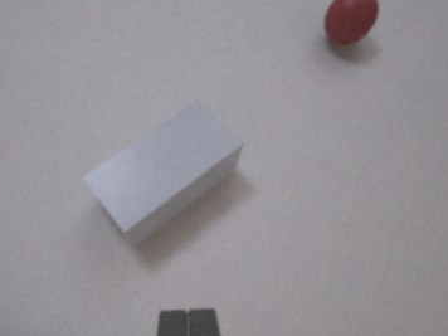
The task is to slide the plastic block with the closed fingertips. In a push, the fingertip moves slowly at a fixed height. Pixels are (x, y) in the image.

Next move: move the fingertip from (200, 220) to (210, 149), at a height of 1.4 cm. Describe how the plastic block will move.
It slides, and turns counterclockwise by about 25° (seen from above).

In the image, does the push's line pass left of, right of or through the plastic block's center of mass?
Right of it
